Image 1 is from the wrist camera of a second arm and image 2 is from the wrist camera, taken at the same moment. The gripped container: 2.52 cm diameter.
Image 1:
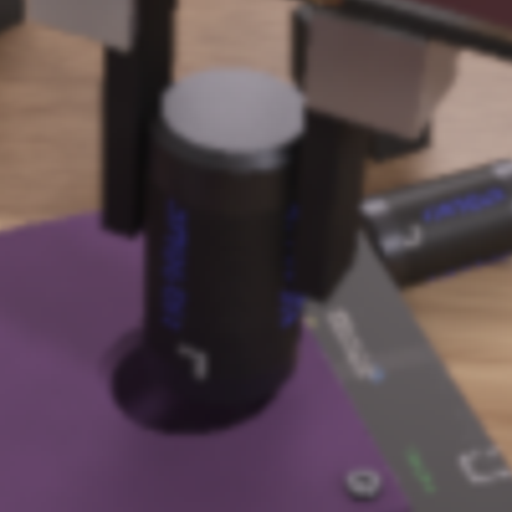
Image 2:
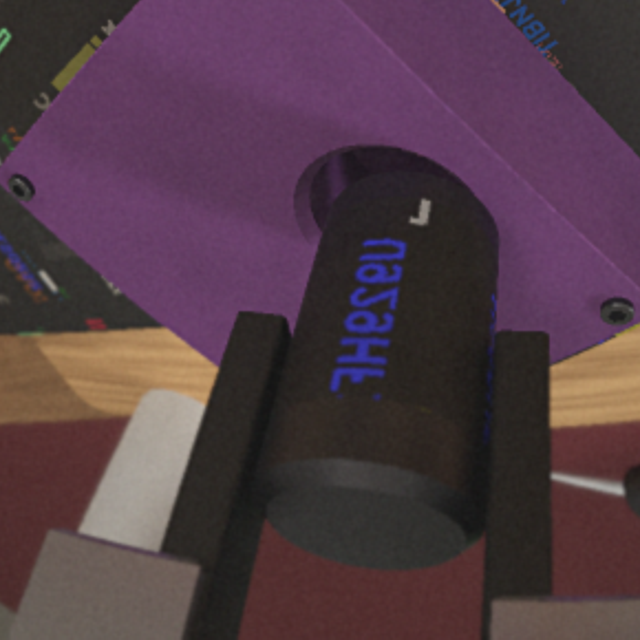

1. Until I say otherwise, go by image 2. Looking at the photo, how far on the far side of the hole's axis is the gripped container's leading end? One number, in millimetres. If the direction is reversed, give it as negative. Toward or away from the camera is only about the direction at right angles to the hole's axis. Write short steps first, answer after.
Image 2: leading end at [413, 228], hole at [389, 224]
Image 1: leading end at [220, 360], hole at [190, 373]
Let g be the gap along the axis, d the offset away from image 2's camera, and s the offset to the right in image 2
s ≈ 3.7 mm
In image 2 it looks -0.4 mm out along the axis: 0.71 g + 0.71 d - 0.01 s = -0.4
In image 1 it looks 1.8 mm out along the axis: 0.77 g - 0.47 d - 0.44 s = 1.8
Solving: g = 2.6 mm, d = -3.1 mm
Answer: -3.1

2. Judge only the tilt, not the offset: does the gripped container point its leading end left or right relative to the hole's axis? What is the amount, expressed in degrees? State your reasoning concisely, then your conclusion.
Leading end at [413, 228]
30 mm back along its center line: [386, 395]
If it were straight, that would be at [366, 393]
The difference has a component of 19.1 px right
At about 8.39 px/mm, that's 19.1 / 8.39 = 2.3 mm
Its tail end leans asin(2.3 / 30) = 4° that way, so its leading end points left
Answer: 4° left

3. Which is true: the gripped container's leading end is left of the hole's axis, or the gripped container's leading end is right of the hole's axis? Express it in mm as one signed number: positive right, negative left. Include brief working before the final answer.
Leading end at [413, 228], hole at [389, 224]
Gap along the axis ≈ 2.6 mm
Pushed straight in, it lands at [417, 217]
Its miss has a component of 24.9 px right
Scale that way ≈ 6.68 px/mm
Offset = 24.9 / 6.68 = 3.7 mm
Answer: 3.7

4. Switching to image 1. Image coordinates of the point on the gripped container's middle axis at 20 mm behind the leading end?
[225, 263]

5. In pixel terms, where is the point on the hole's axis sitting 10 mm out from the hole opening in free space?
[187, 324]

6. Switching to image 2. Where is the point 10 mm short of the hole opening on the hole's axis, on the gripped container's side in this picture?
[373, 270]

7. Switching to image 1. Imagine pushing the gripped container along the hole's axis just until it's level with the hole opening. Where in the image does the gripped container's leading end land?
[220, 372]
